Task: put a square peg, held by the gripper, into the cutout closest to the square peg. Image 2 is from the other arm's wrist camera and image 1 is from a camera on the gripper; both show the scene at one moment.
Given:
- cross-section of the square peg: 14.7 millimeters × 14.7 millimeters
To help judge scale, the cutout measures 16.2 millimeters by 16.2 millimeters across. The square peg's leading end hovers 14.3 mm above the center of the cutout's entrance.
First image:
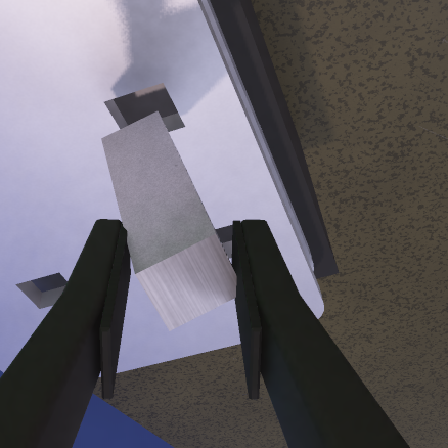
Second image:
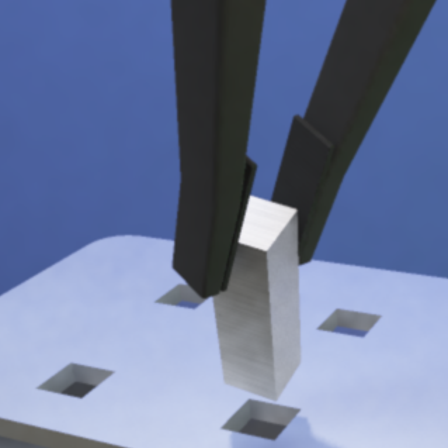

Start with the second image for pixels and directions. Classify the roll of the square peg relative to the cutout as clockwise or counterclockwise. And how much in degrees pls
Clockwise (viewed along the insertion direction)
0°
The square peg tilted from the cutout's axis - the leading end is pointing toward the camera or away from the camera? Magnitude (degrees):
away, 18°
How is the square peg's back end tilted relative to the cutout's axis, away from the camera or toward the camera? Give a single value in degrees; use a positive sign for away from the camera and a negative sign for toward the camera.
-18
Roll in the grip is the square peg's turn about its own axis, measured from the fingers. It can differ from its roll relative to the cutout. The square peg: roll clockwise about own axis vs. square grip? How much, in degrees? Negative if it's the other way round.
-23
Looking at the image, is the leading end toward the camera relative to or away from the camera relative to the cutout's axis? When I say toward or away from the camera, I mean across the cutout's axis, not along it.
toward
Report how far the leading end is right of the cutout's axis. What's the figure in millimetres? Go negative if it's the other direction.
1.7
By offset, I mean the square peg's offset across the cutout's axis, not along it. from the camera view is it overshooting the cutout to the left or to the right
to the right
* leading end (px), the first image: (142, 148)
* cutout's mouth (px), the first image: (145, 114)
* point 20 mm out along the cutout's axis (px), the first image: (145, 171)
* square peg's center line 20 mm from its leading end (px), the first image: (159, 194)
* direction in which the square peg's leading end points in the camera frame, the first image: [-0.24, -0.38, 0.90]
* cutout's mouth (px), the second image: (261, 418)
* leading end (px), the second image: (263, 372)
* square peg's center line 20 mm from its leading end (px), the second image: (258, 315)
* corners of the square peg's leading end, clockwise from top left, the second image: (250, 345), (301, 362), (276, 401), (224, 383)
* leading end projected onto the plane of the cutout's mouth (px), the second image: (267, 420)
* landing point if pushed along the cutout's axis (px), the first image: (142, 109)
